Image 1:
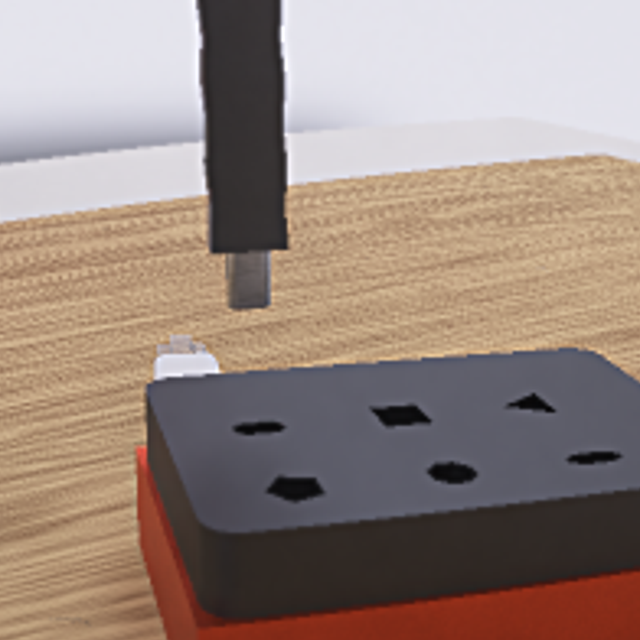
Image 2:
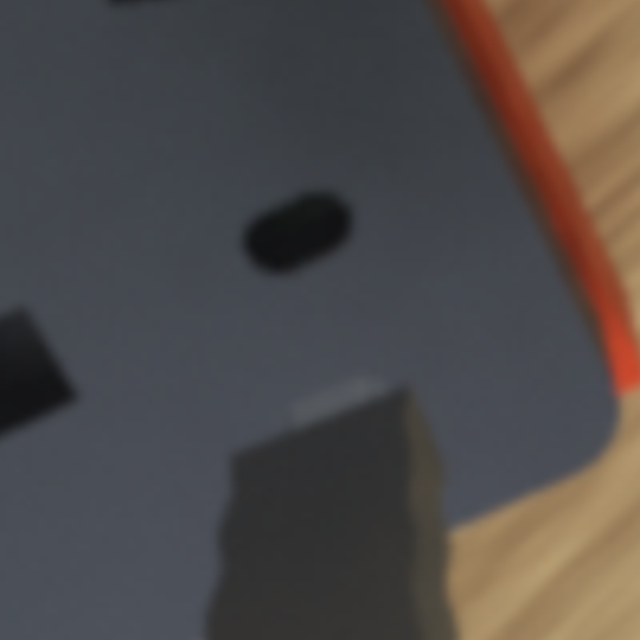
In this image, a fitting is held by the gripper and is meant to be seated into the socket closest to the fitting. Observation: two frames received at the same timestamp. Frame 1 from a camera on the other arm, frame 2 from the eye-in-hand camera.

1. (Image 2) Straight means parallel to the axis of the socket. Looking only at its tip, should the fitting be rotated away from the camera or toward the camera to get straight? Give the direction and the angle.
Toward the camera, 5°
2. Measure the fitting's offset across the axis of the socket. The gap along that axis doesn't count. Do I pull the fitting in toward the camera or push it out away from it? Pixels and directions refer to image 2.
Pull it in toward the camera, 5.5 mm.
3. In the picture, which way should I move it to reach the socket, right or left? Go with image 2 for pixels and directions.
left
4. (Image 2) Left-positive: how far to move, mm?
3.3 mm
